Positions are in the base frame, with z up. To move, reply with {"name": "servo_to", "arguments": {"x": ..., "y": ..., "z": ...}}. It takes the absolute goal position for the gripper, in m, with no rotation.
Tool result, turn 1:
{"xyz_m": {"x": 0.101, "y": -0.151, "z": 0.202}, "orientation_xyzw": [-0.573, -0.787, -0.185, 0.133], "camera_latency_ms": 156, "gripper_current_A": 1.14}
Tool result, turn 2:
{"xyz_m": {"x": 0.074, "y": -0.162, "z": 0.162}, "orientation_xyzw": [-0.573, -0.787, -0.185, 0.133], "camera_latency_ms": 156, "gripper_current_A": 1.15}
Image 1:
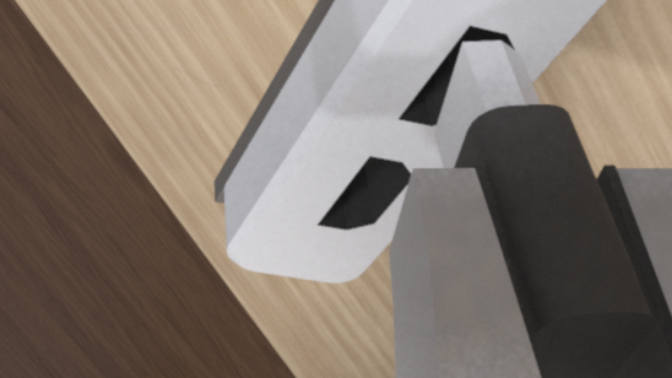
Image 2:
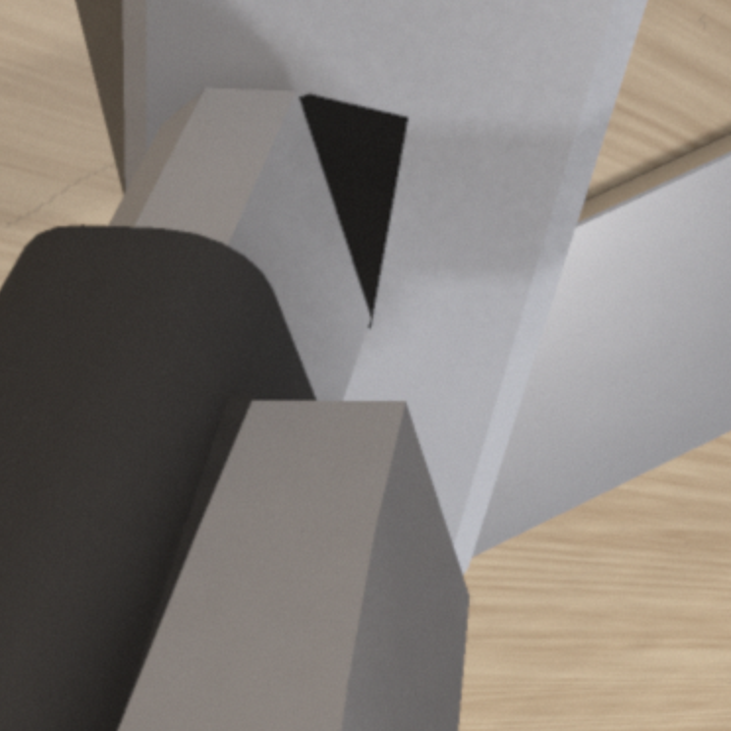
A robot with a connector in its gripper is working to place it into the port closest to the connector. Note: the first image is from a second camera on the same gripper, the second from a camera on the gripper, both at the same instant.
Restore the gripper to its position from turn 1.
{"name": "servo_to", "arguments": {"x": 0.101, "y": -0.151, "z": 0.202}}
